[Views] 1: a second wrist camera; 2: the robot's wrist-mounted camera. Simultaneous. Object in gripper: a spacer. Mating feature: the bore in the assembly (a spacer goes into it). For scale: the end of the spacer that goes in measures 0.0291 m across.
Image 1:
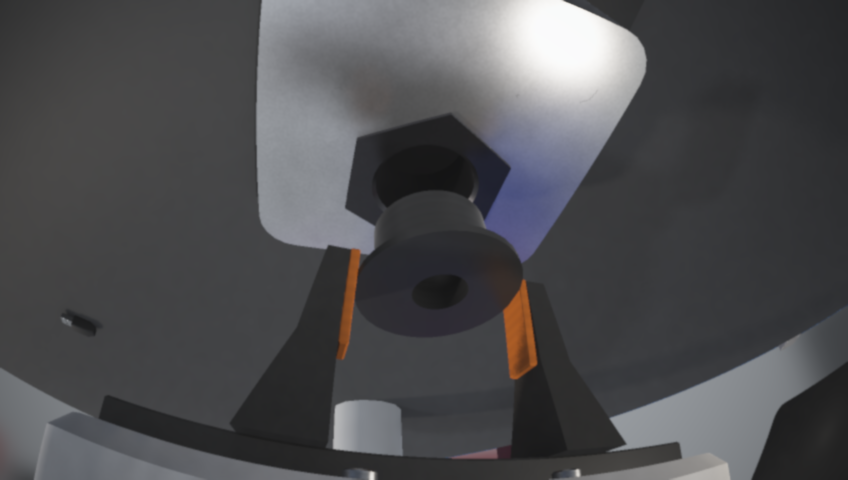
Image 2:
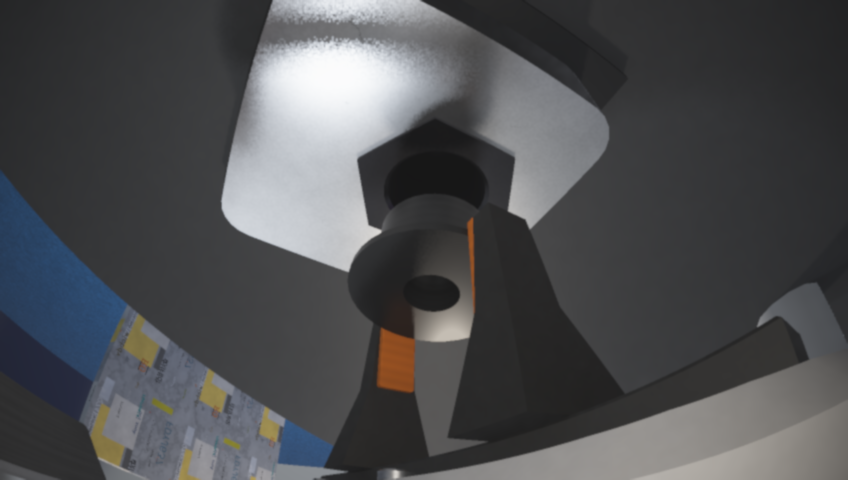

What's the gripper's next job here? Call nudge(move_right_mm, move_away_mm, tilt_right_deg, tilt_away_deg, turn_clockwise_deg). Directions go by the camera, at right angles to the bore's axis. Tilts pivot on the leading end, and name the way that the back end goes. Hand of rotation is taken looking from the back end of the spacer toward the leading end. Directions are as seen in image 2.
nudge(0.0, 0.0, 2, 4, 0)

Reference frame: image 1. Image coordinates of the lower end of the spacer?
x=429, y=234

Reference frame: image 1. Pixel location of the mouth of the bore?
x=425, y=188

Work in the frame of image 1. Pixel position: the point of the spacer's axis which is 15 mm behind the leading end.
x=437, y=278

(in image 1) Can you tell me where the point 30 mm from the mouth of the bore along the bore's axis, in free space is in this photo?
x=432, y=269

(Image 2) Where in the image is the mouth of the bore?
x=436, y=194

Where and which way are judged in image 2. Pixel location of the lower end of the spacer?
x=435, y=238

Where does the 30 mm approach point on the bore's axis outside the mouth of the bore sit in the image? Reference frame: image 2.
x=435, y=272

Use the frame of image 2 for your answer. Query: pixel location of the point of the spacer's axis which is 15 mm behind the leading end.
x=432, y=280

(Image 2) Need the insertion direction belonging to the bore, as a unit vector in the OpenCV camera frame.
[0.03, -0.72, 0.69]

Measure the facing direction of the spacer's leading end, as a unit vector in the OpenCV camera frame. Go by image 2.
[0.07, -0.67, 0.74]

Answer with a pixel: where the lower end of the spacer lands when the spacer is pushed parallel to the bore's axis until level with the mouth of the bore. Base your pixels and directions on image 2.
x=436, y=194

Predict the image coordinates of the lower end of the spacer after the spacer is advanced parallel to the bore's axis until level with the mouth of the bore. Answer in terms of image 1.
x=425, y=188
